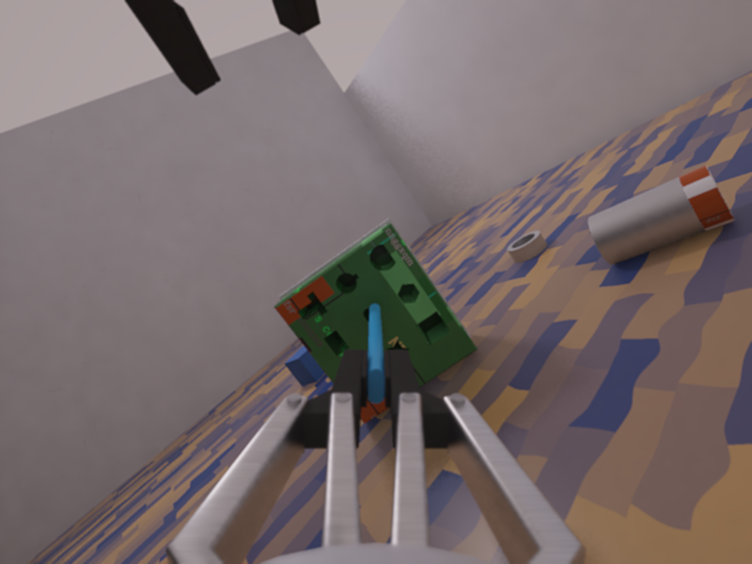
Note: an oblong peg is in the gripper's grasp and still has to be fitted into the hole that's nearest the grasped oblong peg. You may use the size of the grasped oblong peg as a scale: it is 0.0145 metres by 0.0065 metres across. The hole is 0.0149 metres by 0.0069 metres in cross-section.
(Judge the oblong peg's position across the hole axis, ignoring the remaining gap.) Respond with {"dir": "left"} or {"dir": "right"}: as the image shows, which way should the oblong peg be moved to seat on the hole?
{"dir": "left"}
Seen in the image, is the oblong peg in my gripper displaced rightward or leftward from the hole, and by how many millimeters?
Rightward, 1.6 mm
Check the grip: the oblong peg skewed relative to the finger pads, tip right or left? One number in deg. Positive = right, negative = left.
0
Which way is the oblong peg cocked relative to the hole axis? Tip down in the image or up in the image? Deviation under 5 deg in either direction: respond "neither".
neither
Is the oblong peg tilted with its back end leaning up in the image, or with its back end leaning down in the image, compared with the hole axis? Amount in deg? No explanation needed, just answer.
down, 1 deg
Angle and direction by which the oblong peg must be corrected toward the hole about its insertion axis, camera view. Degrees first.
35° counterclockwise
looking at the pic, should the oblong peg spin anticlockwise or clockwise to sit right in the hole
anticlockwise
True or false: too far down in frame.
False
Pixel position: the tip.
(374, 314)
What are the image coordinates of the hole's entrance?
(372, 318)
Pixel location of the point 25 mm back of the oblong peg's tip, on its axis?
(375, 327)
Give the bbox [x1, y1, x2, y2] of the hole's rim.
[363, 308, 381, 328]
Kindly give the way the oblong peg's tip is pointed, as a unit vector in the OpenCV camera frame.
[-0.01, -0.20, 0.98]
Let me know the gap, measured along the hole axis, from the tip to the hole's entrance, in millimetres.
7.2 mm
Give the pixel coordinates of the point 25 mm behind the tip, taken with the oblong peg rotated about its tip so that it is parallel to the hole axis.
(375, 326)
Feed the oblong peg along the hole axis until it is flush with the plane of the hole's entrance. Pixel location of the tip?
(374, 311)
